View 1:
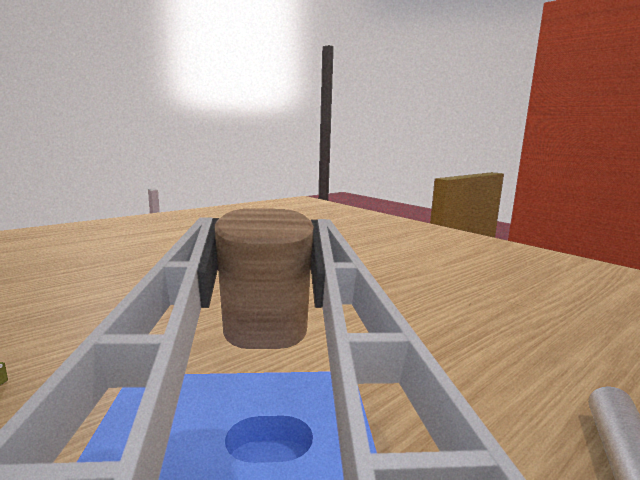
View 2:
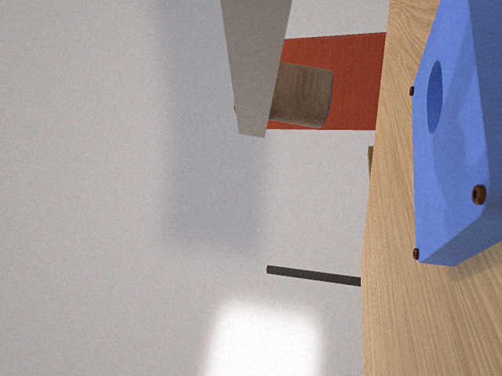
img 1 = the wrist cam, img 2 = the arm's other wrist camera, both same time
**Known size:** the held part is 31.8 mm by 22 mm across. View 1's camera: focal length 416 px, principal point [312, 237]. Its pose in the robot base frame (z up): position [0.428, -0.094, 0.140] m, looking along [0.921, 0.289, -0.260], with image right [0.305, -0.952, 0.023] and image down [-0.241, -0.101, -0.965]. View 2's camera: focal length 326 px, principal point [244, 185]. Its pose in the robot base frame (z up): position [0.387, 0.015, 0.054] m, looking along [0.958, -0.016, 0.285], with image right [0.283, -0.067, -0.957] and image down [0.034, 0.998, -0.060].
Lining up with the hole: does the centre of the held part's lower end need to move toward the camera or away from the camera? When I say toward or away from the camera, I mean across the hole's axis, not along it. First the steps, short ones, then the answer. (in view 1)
View 1: leading end at [265, 329], hole at [269, 437]
View 2: leading end at [327, 99], hole at [434, 97]
Let g be the gap along the axis, d the offset away from view 1's camera, and s the offset to the right in view 1
s ≈ -1.3 mm
In view 1 it looks 37.1 mm out along the axis: 0.76 g + 0.65 d = 37.1
In view 2 it looks 48.2 mm out along the axis: 0.98 g + 0.16 d + 0.14 s = 48.2
Solving: g = 49.5 mm, d = -0.8 mm
So: Away
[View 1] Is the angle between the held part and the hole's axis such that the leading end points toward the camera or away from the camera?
Away
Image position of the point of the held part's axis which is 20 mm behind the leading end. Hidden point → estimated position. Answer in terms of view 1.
[265, 288]
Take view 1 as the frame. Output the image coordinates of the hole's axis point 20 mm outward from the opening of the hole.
[269, 395]
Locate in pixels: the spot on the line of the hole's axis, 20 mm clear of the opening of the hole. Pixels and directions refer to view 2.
[389, 98]
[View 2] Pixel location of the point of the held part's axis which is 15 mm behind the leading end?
[299, 95]
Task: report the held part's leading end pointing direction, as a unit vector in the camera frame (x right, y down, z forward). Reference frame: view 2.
[0.98, 0.18, -0.04]
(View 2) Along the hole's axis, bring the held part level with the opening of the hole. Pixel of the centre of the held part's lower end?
[434, 98]
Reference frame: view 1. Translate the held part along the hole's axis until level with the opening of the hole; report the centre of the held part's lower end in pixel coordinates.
[266, 439]
